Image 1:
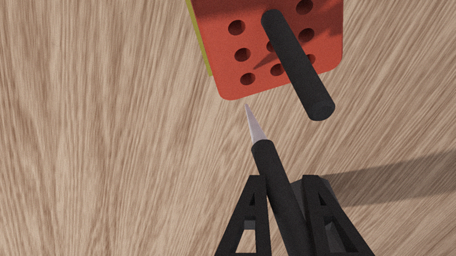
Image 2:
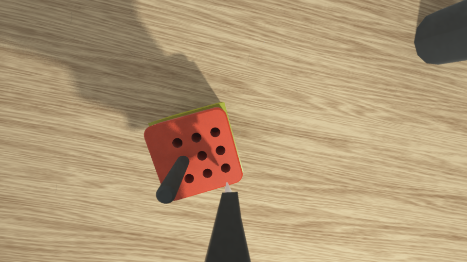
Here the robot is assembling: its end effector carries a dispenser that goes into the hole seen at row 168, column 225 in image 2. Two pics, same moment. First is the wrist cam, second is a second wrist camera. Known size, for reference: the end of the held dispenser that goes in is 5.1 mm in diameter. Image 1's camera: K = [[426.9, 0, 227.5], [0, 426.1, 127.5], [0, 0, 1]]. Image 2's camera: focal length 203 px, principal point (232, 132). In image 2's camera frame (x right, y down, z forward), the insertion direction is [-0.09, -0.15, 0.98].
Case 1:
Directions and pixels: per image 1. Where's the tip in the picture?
(246, 104)
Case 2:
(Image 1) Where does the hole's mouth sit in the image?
(247, 79)
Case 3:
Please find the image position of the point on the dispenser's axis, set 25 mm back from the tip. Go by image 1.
(268, 162)
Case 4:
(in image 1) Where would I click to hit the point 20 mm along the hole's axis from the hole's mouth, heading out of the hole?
(263, 118)
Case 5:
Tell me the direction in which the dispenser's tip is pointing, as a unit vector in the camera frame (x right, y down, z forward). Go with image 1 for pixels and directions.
[-0.23, -0.70, 0.67]
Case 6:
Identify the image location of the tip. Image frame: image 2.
(226, 183)
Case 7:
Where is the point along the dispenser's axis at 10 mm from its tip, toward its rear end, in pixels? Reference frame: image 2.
(228, 191)
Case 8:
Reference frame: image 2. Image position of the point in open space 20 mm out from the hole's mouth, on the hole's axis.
(227, 181)
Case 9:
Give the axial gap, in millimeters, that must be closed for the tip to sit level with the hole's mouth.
13 mm
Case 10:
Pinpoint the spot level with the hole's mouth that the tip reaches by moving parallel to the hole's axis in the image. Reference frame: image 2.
(225, 174)
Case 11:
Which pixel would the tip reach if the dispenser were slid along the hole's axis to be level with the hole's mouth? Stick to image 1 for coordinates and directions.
(236, 80)
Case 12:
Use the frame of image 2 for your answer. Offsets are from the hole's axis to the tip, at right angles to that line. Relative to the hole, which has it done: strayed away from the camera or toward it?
away
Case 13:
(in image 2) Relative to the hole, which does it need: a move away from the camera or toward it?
toward
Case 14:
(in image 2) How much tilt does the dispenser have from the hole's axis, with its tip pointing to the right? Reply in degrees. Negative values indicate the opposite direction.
0
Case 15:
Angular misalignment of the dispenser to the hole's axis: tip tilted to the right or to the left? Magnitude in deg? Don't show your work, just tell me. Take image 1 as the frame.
0 degrees
